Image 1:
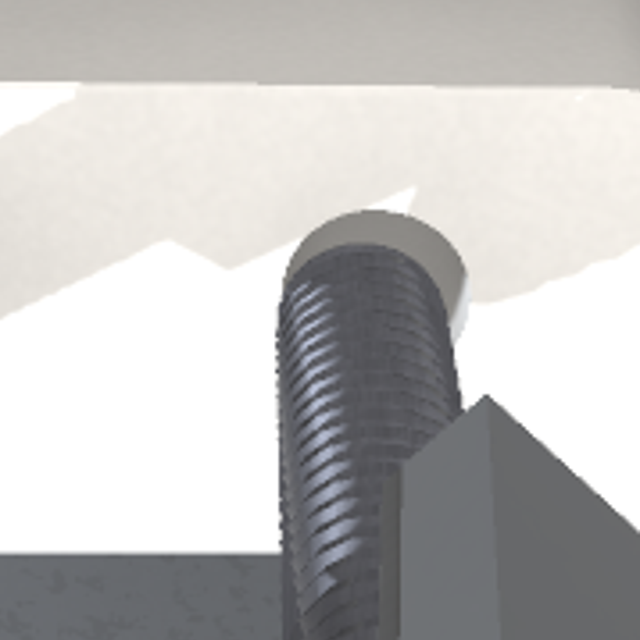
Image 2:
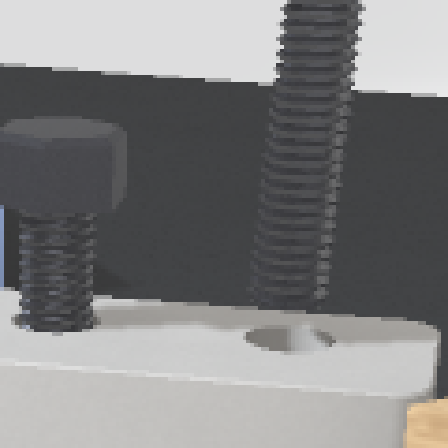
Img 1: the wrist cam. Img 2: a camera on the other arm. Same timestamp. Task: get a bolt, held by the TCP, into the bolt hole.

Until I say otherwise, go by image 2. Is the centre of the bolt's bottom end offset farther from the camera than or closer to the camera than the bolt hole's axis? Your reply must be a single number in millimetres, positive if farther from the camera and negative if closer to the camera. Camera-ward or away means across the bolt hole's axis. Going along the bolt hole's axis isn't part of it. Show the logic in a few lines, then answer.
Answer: Image 2: tip at (286, 299), bolt hole at (290, 339)
Image 1: tip at (361, 317), bolt hole at (376, 298)
Let g be the gap along the axis, d the offset away from image 2's camera, and s the offset to the right in image 2
s ≈ -0.7 mm
In image 2 it looks 4.9 mm out along the axis: 0.96 g + 0.29 d = 4.9
In image 1 it looks 1.1 mm out along the axis: 0.43 g - 0.9 d - 0.1 s = 1.1
Solving: g = 4.8 mm, d = 1.1 mm
Final answer: +1.1
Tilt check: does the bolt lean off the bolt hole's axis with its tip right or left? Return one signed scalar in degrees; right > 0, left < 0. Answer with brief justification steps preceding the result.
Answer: Tip at (286, 299)
30 mm back along its center line: (316, 58)
If it were straight, that would be at (301, 56)
The difference has a component of 15.2 px right
At about 8.49 px/mm, that's 15.2 / 8.49 = 1.8 mm
Its tail end leans asin(1.8 / 30) = 3° that way, so its tip points left
Final answer: -3
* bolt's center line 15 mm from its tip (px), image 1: (374, 450)
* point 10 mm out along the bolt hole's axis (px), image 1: (374, 377)
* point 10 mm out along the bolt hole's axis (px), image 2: (294, 261)
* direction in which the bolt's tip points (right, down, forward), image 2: [-0.07, 0.93, 0.37]
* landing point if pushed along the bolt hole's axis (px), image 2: (284, 336)
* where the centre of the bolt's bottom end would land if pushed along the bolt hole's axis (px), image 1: (362, 282)
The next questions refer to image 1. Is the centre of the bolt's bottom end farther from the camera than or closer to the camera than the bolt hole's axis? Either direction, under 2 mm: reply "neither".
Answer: neither
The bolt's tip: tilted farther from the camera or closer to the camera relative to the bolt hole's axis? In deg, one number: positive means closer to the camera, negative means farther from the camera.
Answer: +1
